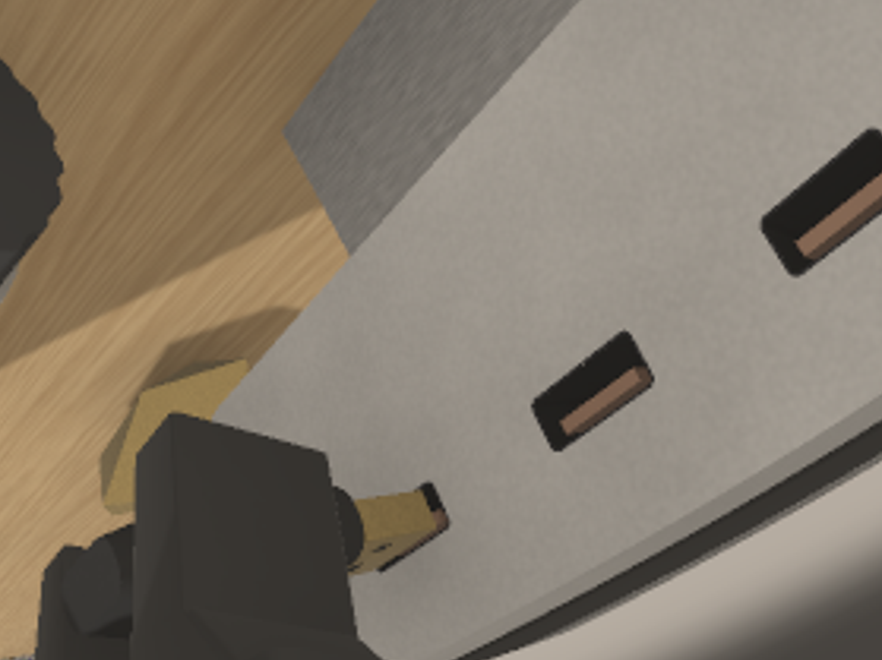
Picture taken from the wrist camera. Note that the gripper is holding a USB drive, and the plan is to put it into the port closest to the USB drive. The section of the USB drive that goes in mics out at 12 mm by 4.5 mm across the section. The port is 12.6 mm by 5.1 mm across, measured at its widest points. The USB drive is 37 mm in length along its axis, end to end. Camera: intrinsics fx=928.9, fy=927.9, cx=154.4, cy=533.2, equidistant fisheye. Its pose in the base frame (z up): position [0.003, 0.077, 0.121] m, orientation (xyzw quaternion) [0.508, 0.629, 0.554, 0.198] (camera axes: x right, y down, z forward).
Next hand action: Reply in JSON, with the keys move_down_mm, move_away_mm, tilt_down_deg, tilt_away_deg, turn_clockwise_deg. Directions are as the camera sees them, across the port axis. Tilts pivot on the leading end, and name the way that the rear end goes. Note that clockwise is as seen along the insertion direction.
{"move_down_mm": -0.2, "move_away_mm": -0.1, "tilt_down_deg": 0, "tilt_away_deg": 0, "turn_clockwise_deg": 0}
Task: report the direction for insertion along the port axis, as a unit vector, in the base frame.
[0.00, 1.00, 0.00]
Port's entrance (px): (404, 528)
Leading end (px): (396, 532)
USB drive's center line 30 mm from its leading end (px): (161, 575)
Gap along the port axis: 1 mm
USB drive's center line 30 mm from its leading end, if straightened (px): (161, 574)
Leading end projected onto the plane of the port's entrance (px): (404, 530)
